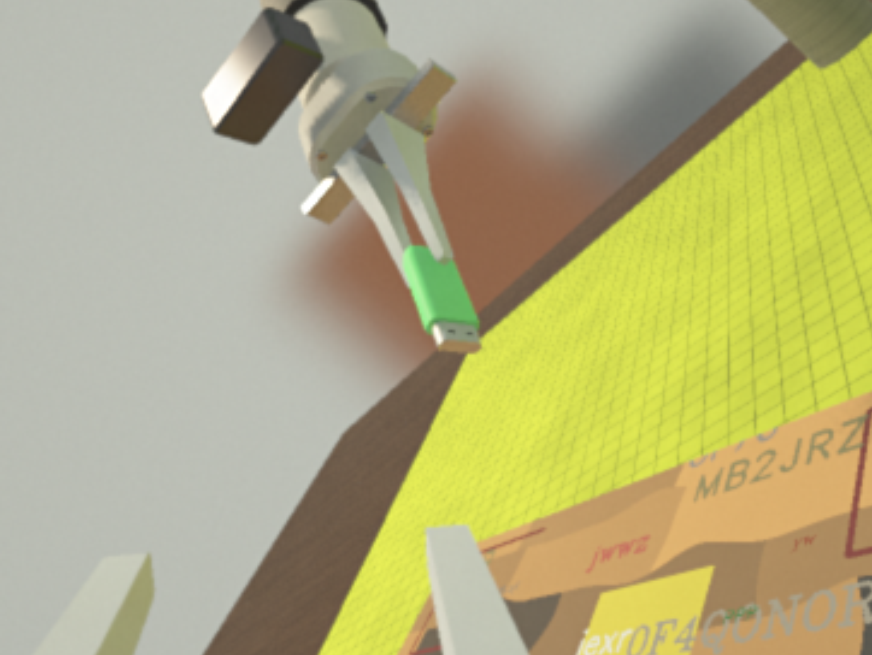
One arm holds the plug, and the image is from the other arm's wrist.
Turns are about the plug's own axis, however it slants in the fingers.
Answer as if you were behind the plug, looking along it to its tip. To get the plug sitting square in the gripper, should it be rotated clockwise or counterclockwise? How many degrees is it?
17.7° counterclockwise
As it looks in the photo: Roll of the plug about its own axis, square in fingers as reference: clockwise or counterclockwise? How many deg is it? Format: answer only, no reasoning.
17.7° counterclockwise
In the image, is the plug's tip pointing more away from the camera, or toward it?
Toward
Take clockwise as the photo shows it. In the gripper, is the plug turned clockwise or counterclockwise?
Counterclockwise
